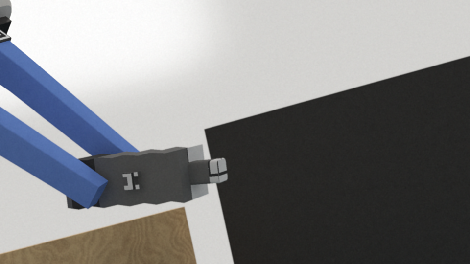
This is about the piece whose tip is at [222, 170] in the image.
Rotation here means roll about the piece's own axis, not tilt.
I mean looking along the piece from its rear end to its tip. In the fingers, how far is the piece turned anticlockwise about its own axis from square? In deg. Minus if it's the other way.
11.3
